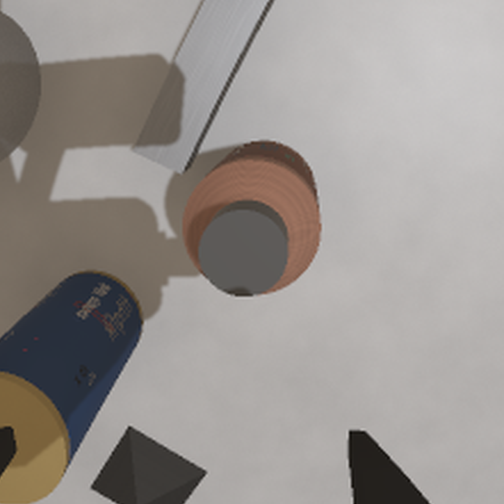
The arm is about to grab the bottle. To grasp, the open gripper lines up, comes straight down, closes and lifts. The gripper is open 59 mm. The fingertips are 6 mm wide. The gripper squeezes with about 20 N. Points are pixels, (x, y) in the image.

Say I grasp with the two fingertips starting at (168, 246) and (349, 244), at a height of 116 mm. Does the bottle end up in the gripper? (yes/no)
yes
